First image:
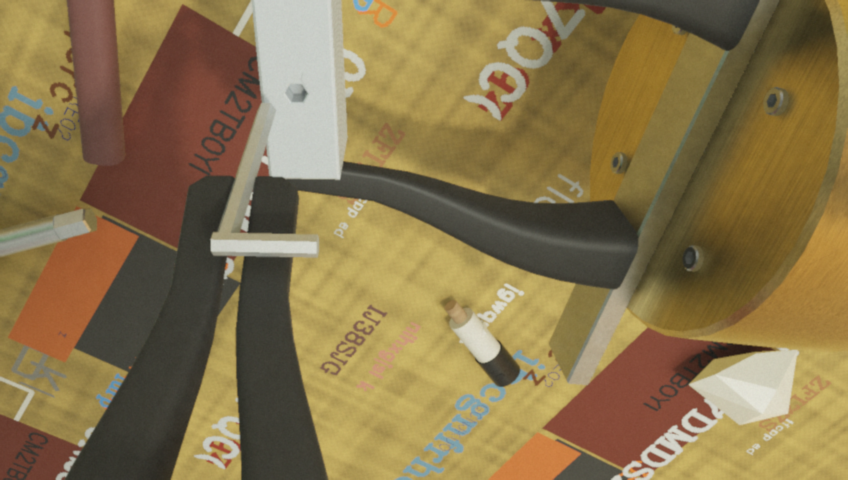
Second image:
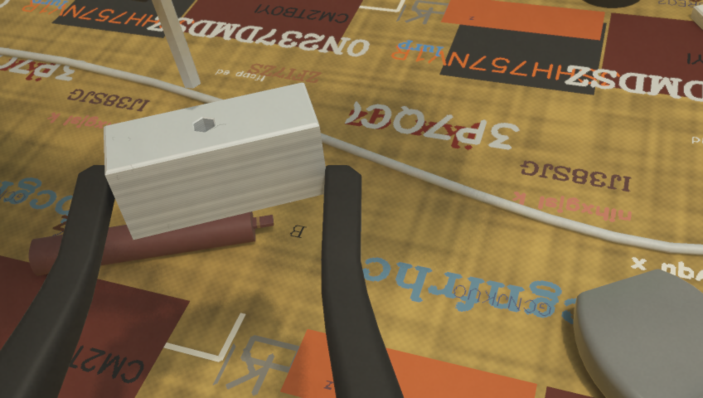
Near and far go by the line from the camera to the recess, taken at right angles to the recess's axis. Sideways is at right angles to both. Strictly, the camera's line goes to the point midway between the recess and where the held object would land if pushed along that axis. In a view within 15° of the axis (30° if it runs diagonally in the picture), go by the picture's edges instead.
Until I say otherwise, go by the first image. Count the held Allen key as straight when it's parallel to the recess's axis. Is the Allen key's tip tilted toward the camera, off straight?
Yes.
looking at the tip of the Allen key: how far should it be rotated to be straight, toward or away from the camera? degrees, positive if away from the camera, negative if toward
+4°
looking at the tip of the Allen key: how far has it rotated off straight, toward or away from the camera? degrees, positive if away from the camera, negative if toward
-4°
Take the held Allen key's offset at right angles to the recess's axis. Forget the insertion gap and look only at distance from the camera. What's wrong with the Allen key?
Too far from the camera.
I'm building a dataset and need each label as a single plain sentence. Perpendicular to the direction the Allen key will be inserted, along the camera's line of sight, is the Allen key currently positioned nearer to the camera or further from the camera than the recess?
It is positioned further from the camera.
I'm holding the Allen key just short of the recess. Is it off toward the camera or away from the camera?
It's off away from the camera.
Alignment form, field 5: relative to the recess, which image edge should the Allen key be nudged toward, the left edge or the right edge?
Right edge
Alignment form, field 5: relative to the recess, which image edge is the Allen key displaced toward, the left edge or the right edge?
Left edge
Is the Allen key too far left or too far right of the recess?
left
